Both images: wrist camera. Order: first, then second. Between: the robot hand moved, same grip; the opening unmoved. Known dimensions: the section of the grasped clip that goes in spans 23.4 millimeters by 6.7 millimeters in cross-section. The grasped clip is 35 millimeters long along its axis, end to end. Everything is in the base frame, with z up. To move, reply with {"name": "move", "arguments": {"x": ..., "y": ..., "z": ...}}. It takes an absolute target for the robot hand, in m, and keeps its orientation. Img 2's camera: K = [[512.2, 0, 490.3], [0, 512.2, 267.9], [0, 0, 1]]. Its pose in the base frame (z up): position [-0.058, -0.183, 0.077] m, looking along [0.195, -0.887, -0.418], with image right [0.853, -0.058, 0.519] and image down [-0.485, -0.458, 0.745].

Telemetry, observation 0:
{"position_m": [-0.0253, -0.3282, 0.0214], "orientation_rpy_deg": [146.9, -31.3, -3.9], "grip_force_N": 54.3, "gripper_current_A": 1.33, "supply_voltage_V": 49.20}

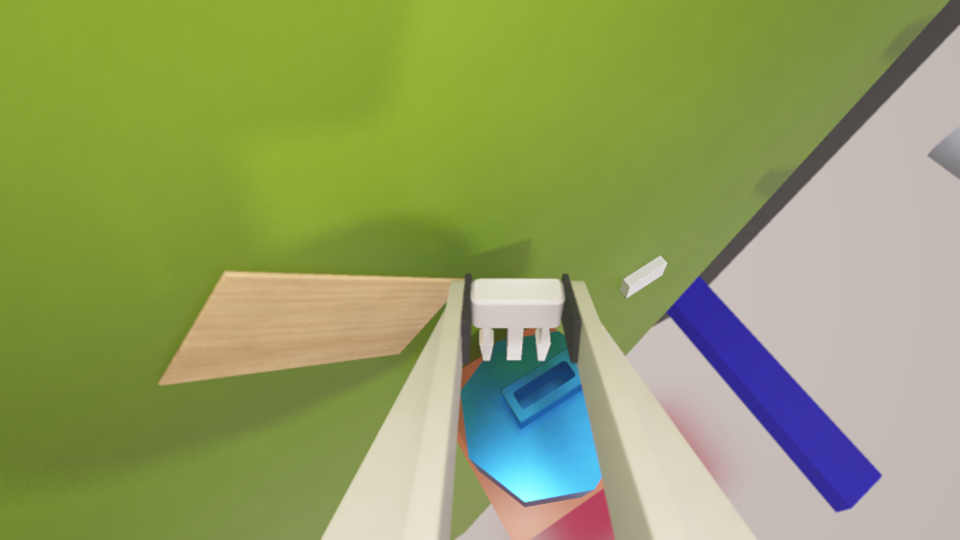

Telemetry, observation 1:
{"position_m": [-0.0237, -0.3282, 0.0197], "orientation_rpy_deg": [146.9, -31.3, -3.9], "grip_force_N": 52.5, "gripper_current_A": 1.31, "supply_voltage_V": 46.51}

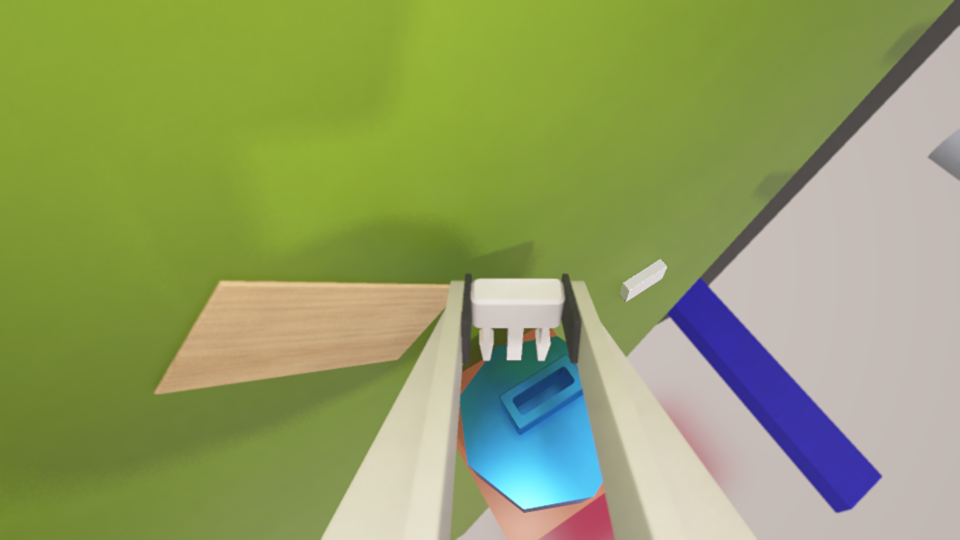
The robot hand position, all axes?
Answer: [-0.0237, -0.3282, 0.0197]
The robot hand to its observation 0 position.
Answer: {"name": "move", "arguments": {"x": -0.0253, "y": -0.3282, "z": 0.0214}}
